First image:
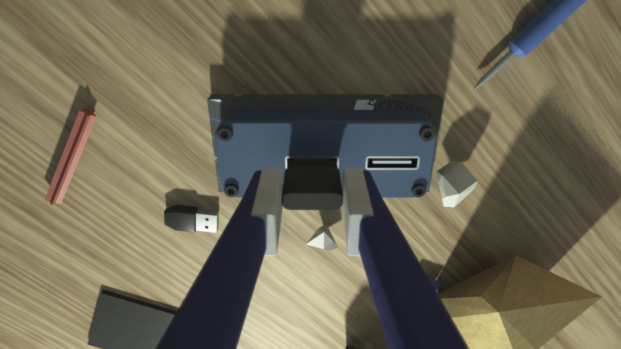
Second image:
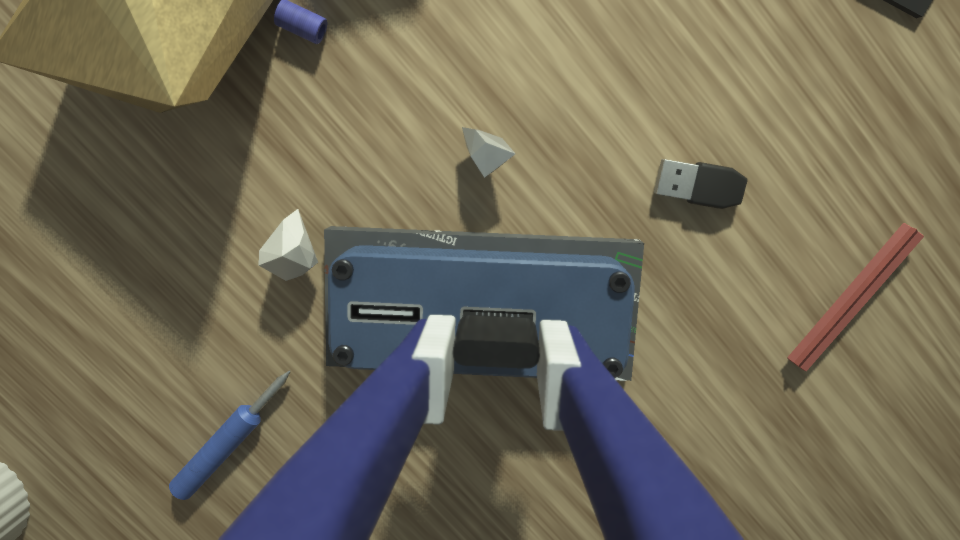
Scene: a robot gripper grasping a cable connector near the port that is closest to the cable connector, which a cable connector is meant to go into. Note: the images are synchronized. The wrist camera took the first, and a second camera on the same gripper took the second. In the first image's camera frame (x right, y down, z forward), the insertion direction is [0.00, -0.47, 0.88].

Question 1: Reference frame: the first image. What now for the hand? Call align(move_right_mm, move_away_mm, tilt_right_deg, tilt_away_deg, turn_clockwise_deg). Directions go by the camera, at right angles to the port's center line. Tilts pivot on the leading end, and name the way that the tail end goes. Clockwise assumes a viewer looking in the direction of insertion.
align(-0.2, 0.0, 0, 0, 0)
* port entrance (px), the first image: [312, 163]
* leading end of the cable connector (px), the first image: [312, 164]
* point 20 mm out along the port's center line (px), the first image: [311, 184]
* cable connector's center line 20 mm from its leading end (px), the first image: [312, 185]
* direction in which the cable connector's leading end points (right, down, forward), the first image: [0.00, -0.47, 0.88]
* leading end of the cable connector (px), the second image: [497, 319]
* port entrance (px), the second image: [497, 318]
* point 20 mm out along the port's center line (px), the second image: [497, 337]
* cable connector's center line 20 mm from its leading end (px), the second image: [496, 338]
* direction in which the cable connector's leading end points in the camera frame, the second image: [0.03, -0.22, 0.98]
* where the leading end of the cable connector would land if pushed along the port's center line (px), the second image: [497, 318]
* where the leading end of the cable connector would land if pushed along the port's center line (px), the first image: [312, 163]

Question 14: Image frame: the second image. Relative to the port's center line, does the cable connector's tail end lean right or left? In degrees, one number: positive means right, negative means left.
0.0

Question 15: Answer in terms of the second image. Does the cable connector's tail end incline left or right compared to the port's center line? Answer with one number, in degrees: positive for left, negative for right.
0.0
